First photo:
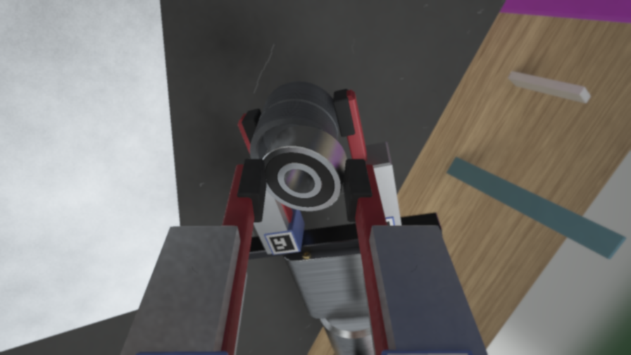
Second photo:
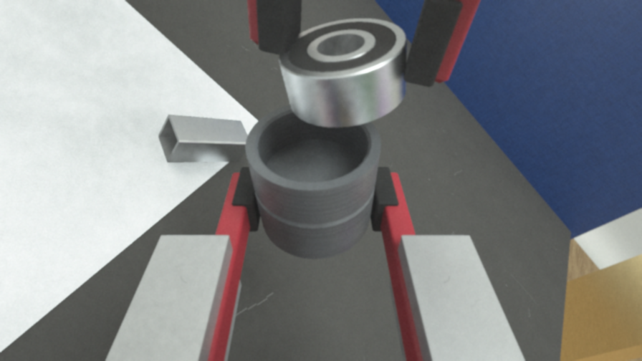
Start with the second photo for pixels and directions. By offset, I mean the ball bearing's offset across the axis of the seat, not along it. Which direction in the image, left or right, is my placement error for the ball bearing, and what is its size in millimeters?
Right, 8.9 mm
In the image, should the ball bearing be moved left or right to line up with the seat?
Left
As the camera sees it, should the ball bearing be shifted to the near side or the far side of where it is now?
the near side
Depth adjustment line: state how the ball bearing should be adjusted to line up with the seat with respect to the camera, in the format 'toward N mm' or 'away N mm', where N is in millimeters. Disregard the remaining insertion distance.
toward 5.7 mm
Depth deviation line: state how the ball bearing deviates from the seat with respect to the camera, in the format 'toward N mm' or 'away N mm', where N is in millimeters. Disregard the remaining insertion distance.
away 5.7 mm
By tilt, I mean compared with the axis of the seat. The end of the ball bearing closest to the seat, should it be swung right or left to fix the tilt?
It should be swung left.
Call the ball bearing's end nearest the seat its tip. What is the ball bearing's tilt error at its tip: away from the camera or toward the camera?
The tip is off by 2° toward the camera.
